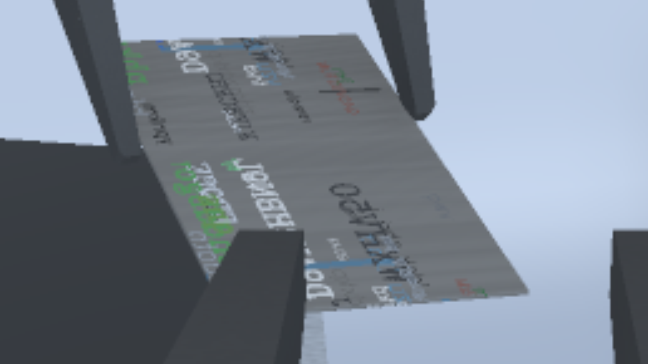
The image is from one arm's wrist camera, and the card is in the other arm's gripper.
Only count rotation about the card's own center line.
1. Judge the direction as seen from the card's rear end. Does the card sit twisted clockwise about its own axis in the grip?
No
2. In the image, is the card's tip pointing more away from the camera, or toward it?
Toward
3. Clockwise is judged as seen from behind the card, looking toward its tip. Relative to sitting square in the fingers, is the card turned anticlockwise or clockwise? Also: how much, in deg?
5 degrees anticlockwise
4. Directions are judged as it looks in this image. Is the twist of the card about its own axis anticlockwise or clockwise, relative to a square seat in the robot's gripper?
Clockwise
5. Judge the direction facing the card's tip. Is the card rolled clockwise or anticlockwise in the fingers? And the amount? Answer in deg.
5 degrees clockwise
